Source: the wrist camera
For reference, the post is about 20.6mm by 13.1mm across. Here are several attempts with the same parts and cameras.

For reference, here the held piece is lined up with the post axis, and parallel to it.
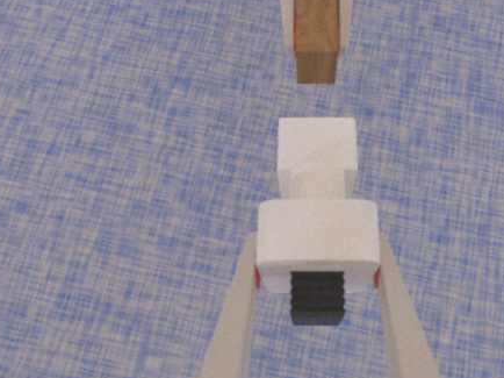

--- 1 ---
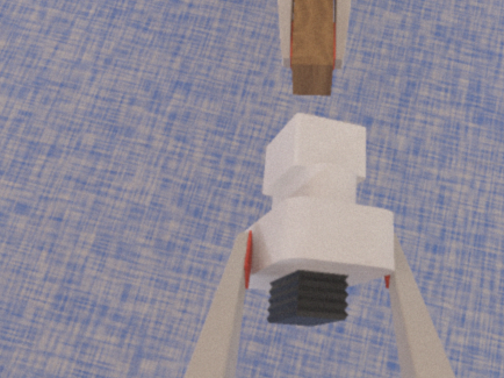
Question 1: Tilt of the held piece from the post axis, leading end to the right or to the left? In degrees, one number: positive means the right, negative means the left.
1
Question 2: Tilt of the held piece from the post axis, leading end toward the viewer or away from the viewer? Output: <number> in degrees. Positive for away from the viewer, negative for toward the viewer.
0
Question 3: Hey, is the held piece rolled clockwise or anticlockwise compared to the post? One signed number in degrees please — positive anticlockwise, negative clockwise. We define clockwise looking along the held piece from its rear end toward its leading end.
-21

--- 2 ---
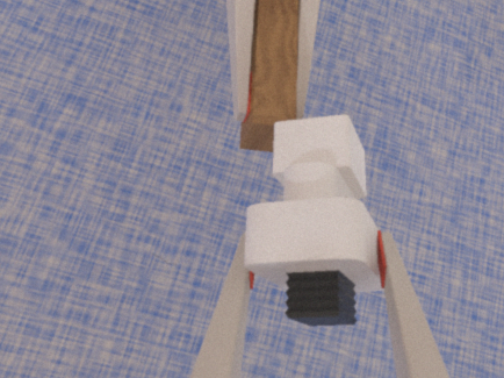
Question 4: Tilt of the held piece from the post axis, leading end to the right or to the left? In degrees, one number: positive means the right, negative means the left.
0
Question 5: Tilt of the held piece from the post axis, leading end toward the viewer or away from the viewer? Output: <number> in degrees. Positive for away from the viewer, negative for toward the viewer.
0
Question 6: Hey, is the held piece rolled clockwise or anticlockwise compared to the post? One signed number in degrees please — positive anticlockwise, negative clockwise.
31

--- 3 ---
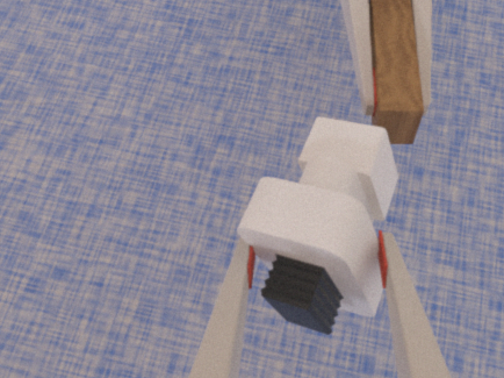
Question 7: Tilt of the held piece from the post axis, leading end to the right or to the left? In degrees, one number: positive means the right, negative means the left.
20
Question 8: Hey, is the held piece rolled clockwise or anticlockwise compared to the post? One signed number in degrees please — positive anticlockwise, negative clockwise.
16

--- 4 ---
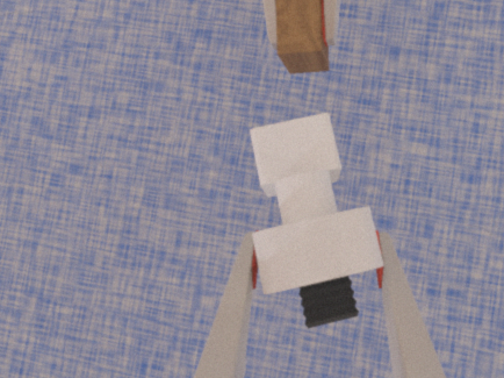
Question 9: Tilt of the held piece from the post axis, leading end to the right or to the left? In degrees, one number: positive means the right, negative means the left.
-11
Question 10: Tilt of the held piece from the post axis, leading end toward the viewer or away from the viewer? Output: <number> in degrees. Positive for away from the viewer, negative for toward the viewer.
2
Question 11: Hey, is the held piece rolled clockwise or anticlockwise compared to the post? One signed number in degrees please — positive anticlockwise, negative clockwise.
-9

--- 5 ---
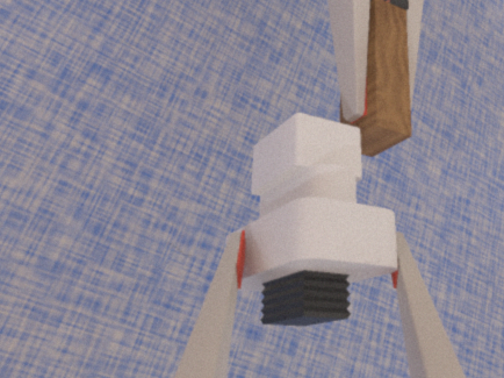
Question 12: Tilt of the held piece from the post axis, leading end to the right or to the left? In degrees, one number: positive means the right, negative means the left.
-2
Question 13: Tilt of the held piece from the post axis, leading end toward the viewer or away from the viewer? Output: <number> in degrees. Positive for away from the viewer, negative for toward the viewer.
-1
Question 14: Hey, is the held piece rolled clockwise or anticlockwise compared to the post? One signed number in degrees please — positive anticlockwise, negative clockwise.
0

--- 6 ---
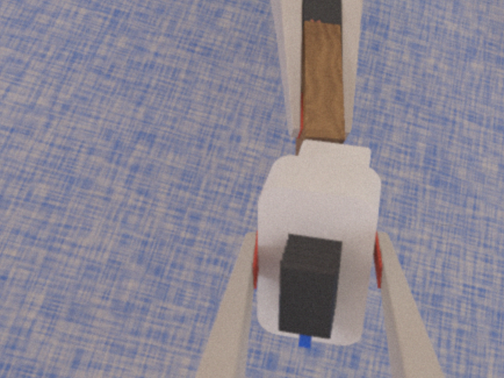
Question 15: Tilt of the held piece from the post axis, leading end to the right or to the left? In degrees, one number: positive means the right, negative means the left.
9
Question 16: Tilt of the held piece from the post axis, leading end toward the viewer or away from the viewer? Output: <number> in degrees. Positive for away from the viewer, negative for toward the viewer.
32
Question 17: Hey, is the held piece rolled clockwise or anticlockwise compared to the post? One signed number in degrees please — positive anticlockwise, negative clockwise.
10

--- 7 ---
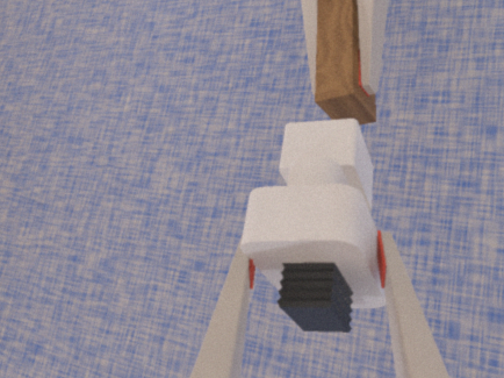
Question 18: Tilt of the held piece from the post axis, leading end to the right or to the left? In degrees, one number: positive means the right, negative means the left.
4
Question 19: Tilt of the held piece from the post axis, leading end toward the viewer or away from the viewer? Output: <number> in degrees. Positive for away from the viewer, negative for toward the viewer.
7
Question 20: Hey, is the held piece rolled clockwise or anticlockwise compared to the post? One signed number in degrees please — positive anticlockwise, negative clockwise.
-11
